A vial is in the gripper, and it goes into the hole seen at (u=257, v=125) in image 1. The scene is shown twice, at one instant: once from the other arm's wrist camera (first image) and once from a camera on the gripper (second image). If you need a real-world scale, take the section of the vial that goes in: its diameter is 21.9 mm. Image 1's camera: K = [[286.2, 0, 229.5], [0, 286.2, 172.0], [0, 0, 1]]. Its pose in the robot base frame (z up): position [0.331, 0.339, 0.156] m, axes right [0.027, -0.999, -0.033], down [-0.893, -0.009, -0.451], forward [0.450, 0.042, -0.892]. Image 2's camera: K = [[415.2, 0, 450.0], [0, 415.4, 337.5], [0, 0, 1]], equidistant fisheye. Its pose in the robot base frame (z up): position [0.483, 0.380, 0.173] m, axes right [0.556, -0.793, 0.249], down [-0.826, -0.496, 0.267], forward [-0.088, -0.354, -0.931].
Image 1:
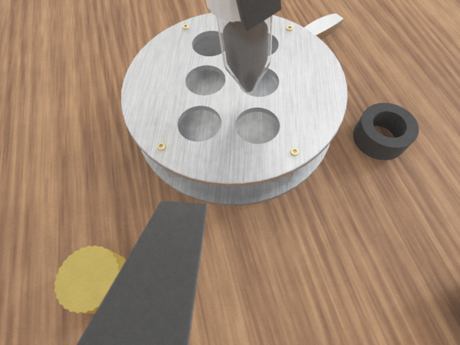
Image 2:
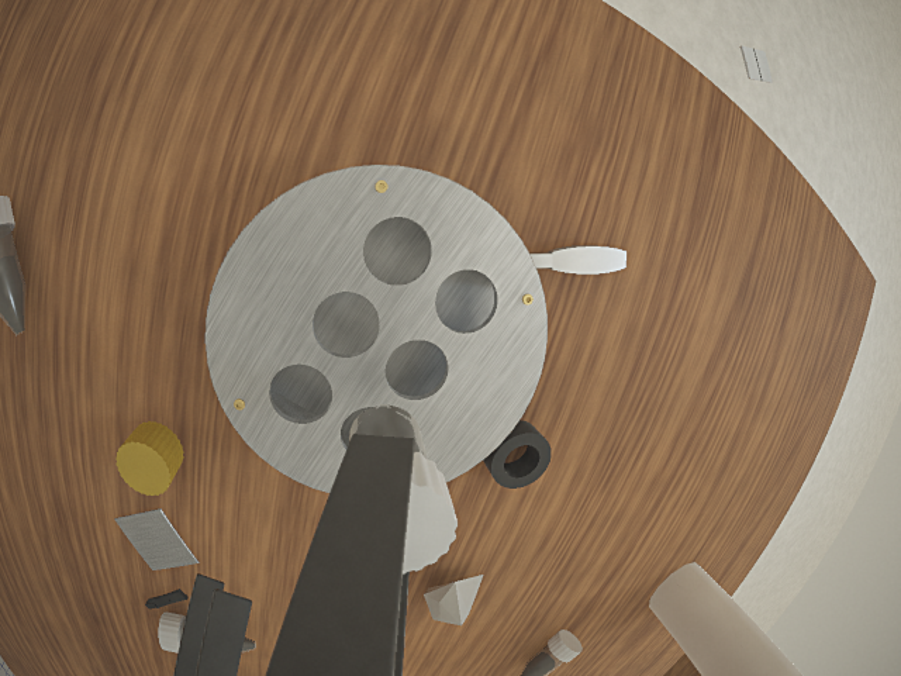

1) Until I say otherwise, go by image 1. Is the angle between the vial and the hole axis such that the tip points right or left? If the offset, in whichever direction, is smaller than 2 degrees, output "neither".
Right

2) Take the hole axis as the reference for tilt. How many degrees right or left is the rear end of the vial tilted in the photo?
4° left.

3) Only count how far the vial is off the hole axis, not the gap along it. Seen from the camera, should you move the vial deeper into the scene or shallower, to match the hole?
Shallower

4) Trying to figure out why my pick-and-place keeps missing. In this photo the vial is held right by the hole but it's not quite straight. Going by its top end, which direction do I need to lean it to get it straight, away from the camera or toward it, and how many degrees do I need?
Away from the camera, 2°

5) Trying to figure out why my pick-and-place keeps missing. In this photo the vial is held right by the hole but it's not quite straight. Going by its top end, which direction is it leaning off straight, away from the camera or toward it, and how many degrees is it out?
Toward the camera, 2°
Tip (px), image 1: (248,89)
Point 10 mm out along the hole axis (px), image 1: (258,113)
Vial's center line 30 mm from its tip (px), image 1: (245,41)
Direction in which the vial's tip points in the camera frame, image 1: [0.10, 0.43, 0.90]
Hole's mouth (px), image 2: (370,434)
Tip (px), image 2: (383,411)
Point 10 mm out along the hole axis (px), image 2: (373,447)
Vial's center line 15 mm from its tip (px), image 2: (384,430)
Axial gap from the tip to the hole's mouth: 11 mm
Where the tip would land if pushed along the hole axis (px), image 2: (380,398)
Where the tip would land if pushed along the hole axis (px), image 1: (248,103)
